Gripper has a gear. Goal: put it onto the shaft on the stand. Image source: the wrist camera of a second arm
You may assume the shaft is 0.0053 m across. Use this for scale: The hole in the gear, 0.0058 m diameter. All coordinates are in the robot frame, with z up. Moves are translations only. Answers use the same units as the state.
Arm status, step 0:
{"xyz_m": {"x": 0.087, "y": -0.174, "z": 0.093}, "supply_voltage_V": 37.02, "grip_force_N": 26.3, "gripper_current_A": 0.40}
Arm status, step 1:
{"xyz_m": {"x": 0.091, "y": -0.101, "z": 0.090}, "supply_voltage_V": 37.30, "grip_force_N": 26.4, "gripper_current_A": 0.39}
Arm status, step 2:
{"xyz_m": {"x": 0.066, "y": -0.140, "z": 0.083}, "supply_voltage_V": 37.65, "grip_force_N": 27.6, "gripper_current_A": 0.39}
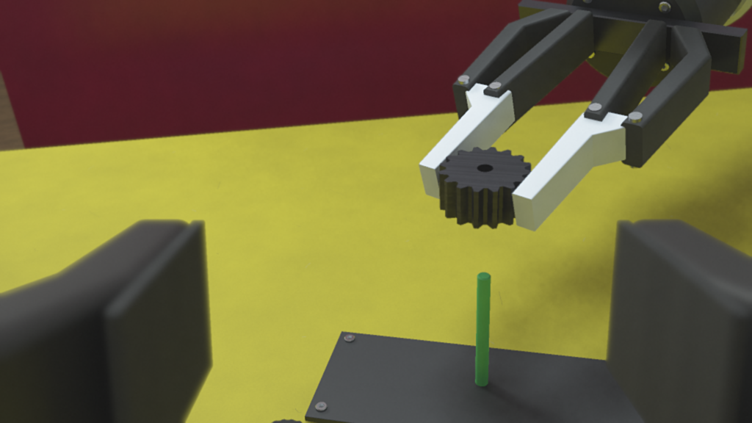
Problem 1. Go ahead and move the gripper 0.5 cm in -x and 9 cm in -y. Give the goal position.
{"x": 0.061, "y": -0.230, "z": 0.083}
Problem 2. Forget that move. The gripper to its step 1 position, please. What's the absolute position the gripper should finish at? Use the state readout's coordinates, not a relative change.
{"x": 0.091, "y": -0.101, "z": 0.090}
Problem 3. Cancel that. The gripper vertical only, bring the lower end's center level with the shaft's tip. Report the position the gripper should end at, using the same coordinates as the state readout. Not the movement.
{"x": 0.066, "y": -0.140, "z": 0.052}
